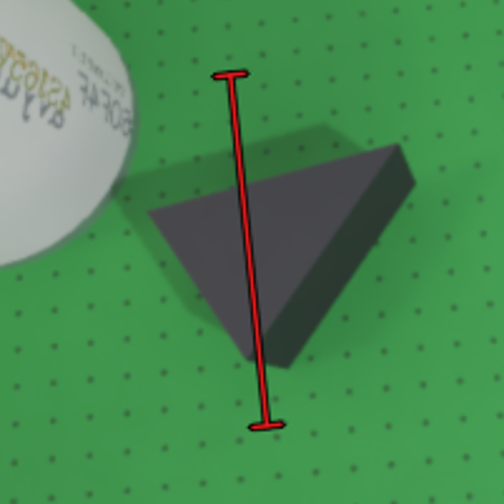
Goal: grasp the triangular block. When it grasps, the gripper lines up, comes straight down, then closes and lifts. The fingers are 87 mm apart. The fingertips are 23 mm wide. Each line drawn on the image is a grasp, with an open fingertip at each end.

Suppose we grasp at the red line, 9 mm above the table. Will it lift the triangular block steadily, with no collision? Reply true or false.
true
